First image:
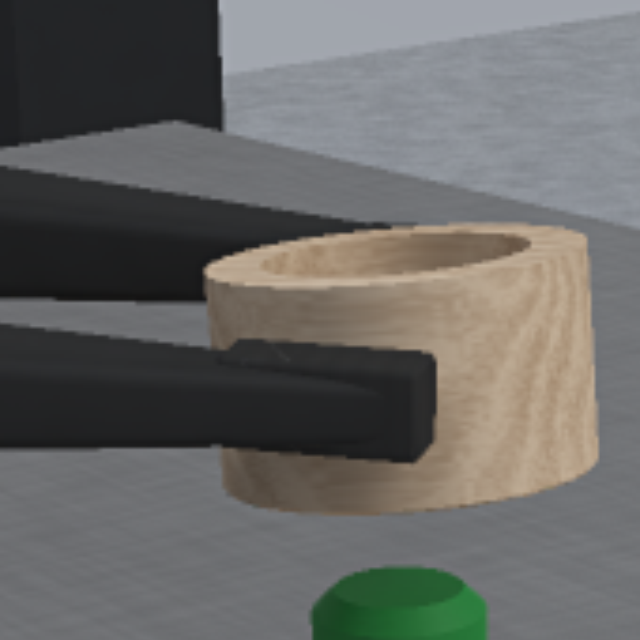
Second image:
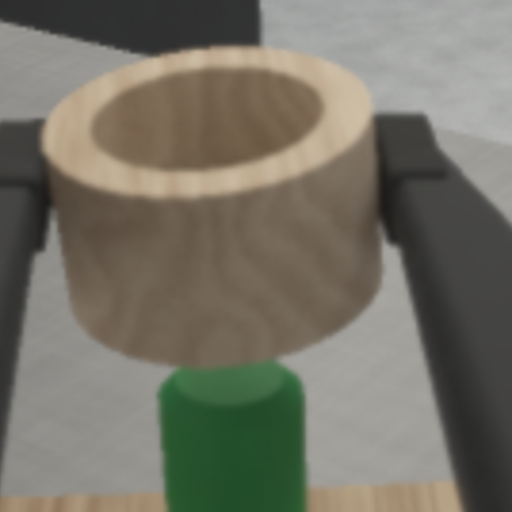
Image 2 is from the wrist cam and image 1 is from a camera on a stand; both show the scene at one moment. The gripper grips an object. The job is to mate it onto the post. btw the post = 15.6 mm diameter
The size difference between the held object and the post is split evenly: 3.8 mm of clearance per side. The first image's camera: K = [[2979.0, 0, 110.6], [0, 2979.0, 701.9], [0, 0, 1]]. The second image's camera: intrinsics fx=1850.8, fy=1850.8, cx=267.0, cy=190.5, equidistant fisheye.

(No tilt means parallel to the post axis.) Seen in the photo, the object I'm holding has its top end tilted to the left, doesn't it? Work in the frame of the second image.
Yes
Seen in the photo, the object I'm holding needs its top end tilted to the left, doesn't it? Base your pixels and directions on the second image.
No
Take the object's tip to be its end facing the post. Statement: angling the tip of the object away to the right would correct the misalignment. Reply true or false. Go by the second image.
false
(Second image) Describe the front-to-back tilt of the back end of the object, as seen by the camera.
Leaning toward the camera
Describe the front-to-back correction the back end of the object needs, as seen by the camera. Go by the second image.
Leaning away from the camera
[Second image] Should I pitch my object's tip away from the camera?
No.
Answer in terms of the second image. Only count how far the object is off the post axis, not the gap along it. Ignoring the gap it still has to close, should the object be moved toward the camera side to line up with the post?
Yes
